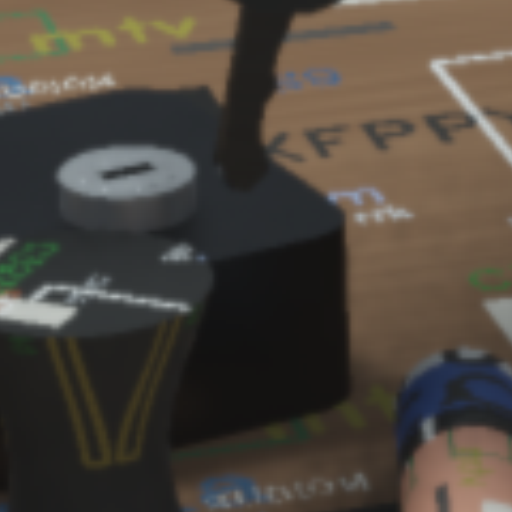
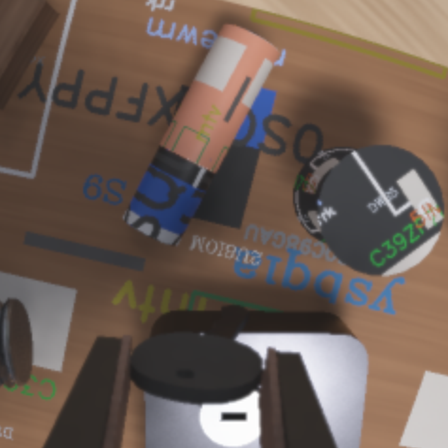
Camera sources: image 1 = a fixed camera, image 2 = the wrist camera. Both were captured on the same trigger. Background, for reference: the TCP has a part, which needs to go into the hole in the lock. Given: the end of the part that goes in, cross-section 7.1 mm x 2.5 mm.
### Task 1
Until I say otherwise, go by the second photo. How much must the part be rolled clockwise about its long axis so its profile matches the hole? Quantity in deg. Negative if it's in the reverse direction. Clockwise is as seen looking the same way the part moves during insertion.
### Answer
-4
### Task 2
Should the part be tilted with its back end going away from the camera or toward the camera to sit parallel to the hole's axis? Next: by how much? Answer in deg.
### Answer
Toward, 2 degrees
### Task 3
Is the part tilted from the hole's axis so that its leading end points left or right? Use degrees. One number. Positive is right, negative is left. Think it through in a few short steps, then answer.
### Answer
Leading end at (237, 309)
50 mm back along its center line: (176, 393)
If it were straight, that would be at (255, 376)
The difference has a component of 80.8 px left
At about 5.45 px/mm, that's 80.8 / 5.45 = 14.8 mm
Its back end leans asin(14.8 / 50) = 17° that way, so its leading end points right
=> 17
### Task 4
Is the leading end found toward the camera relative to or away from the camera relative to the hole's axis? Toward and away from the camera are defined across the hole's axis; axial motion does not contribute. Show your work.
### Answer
The second photo: leading end at (237, 309), hole at (233, 416)
The first photo: leading end at (237, 188), hole at (126, 171)
Let g be the gap along the axis, d the offset away from the second photo's camera, and s the offset to the right in the second photo
s ≈ 6.3 mm
In the second photo it looks -26.7 mm out along the axis: 0.4 g + 0.92 d - 0.04 s = -26.7
In the first photo it looks -2.8 mm out along the axis: 0.93 g + 0.3 d - 0.22 s = -2.8
Solving: g = 9.0 mm, d = -32.7 mm
=> Toward
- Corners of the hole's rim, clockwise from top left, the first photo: (96, 173), (147, 162), (157, 170), (105, 181)
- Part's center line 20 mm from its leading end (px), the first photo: (264, 38)
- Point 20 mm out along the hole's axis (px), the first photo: (118, 33)
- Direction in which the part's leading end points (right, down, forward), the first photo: [-0.20, 0.94, 0.27]
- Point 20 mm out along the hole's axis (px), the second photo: (238, 447)
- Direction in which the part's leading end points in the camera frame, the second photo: [0.28, -0.32, 0.90]
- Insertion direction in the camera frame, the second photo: [0.00, -0.25, 0.97]
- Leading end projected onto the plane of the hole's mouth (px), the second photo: (235, 301)
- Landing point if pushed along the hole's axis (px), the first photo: (240, 253)
